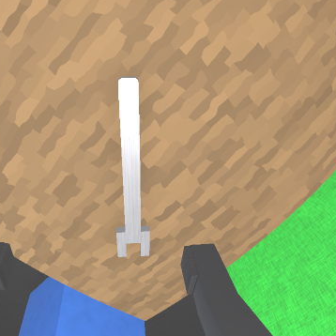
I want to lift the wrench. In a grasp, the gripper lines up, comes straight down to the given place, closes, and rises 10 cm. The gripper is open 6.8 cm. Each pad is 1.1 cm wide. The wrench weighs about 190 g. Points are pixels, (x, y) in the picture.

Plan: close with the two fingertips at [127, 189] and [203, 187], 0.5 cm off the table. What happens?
A finger hits the wrench on the way in.
